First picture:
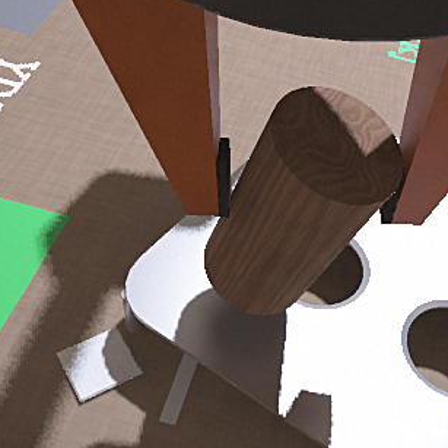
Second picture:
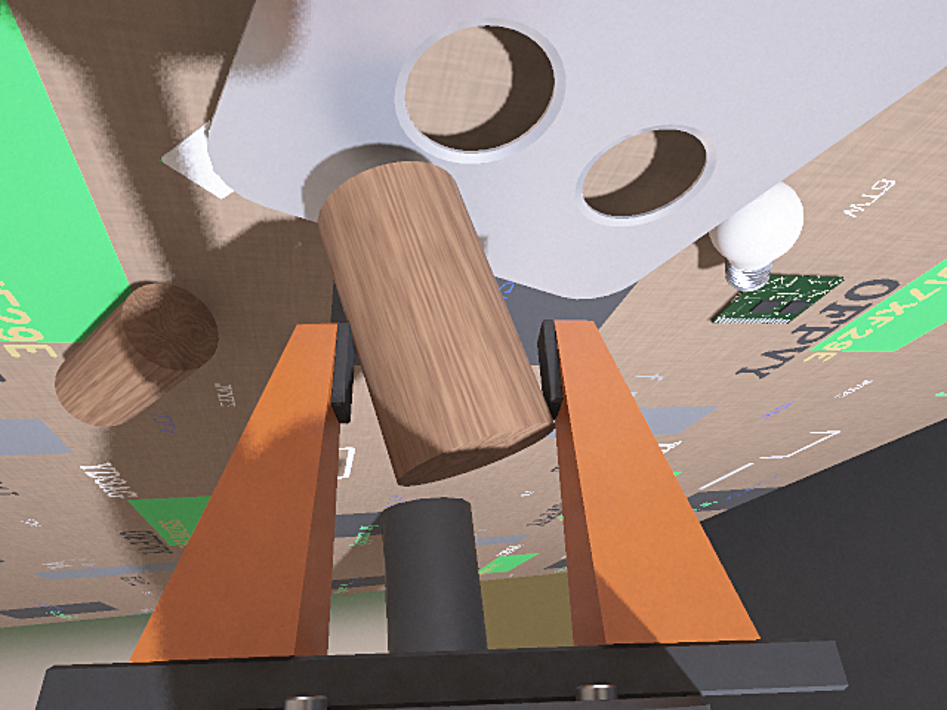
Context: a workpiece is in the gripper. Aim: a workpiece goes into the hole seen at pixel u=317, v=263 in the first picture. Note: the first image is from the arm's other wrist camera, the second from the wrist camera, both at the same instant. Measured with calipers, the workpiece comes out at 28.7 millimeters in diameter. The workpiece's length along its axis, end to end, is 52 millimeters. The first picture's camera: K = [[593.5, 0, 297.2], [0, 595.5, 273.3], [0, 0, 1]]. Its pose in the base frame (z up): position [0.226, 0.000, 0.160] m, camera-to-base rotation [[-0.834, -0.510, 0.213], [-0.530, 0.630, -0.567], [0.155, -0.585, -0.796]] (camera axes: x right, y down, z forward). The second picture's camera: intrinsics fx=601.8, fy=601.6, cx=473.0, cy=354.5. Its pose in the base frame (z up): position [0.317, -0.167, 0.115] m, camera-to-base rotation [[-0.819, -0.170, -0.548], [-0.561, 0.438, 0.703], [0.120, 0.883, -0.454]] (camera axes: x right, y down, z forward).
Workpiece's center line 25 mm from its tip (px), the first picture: [290, 215]
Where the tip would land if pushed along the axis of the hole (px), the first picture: [251, 295]
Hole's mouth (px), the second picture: [480, 99]
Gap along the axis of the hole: 14.1 mm
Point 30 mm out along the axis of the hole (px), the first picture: [338, 195]
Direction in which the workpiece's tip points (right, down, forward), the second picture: [-0.34, -0.89, 0.31]
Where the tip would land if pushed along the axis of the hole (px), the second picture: [385, 159]

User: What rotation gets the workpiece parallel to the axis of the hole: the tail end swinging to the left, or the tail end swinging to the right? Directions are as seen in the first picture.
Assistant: Left

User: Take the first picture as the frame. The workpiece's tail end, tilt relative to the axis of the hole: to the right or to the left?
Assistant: Right

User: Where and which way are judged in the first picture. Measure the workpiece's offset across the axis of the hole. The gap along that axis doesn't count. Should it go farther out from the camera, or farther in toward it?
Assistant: Farther out from the camera, 16.8 mm.

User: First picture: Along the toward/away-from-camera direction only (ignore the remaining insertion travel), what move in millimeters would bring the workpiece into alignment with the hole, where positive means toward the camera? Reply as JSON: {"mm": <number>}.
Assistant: {"mm": -16.8}
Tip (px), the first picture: [256, 265]
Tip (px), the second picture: [389, 211]
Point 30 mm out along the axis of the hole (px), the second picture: [503, 221]

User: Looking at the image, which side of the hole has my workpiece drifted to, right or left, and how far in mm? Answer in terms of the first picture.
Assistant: Left, 16.8 mm

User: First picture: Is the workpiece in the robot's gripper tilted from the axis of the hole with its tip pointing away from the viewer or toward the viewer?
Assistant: Away

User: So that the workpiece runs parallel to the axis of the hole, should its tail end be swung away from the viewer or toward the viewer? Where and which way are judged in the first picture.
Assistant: Away

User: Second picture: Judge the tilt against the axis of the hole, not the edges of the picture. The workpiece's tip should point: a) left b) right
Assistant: b

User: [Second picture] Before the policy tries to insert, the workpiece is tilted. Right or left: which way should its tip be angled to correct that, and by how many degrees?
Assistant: Right, 12 degrees
